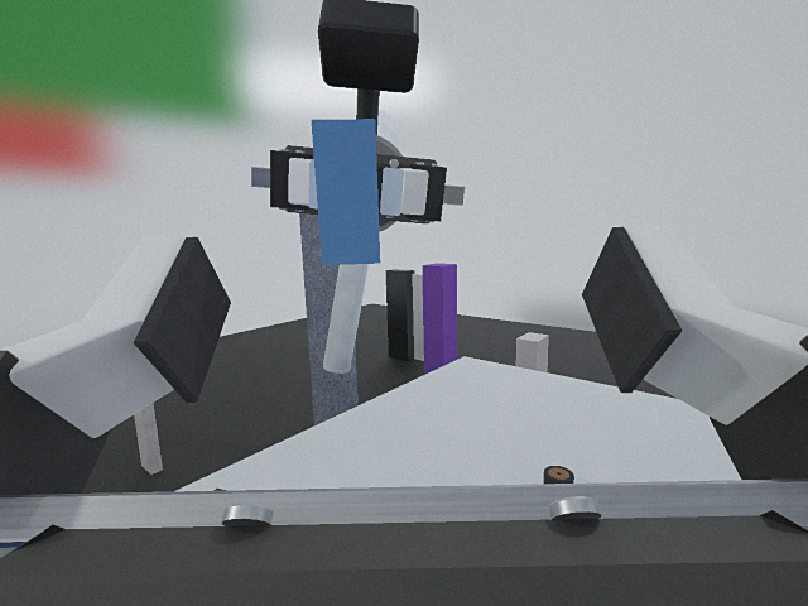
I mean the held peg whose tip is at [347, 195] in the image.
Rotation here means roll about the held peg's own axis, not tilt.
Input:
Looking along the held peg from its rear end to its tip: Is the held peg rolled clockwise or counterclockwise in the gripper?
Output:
clockwise
